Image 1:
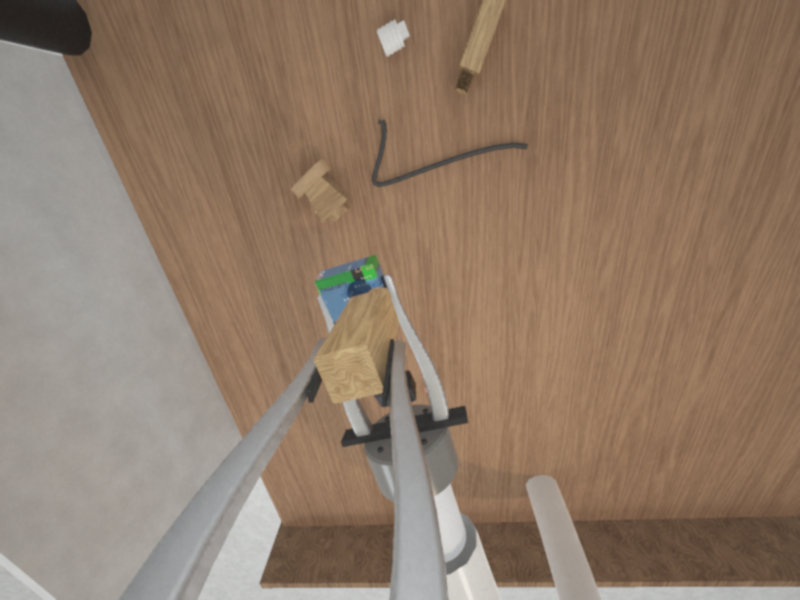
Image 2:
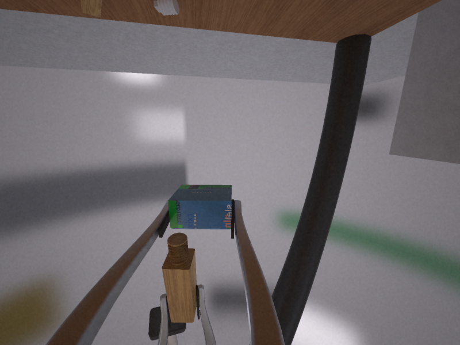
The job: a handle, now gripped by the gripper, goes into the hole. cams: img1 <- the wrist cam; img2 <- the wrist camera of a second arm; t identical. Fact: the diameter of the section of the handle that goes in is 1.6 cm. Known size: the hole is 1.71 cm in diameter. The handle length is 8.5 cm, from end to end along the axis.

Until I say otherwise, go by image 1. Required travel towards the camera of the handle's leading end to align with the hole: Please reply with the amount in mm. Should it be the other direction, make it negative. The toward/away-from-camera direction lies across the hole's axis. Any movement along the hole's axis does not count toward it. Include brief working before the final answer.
Image 1: tip at [379, 298], hole at [359, 293]
Image 2: tip at [177, 238], hole at [197, 218]
Let g be the gap along the axis, d the offset away from image 1's camera, and s the offset to the right in image 1
s ≈ 13.5 mm
In image 1 it looks -1.3 mm out along the axis: 0.44 g + 0.89 d - 0.06 s = -1.3
In image 2 it looks 14.4 mm out along the axis: 0.88 g + 0.42 d + 0.2 s = 14.4
Solving: g = 17.7 mm, d = -9.3 mm
Final answer: -9.3
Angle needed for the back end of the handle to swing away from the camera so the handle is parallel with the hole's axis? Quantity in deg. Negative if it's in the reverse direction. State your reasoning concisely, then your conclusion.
If it were straight, the handle would be seen about 26° from end-on
It's seen about 21° from end-on
Its back end leans 26 - 21 = 5° towards the camera, so its tip points away from the camera
Final answer: 5
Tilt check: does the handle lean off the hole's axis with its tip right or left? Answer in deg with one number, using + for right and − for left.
3
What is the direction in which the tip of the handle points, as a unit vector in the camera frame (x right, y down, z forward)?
[0.07, -0.34, 0.94]
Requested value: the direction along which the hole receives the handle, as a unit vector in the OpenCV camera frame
[0.05, -0.43, 0.90]
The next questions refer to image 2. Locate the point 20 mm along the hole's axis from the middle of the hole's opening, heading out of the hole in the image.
[198, 240]
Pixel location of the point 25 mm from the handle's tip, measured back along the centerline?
[179, 262]
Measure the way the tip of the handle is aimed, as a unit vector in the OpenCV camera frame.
[0.01, -0.94, -0.35]
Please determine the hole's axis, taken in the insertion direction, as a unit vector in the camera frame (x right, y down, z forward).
[0.00, -0.97, -0.25]
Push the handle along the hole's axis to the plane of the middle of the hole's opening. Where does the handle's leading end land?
[175, 218]
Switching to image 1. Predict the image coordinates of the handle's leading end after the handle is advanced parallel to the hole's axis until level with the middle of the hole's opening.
[382, 287]
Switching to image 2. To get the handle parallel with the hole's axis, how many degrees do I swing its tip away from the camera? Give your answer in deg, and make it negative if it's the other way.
6
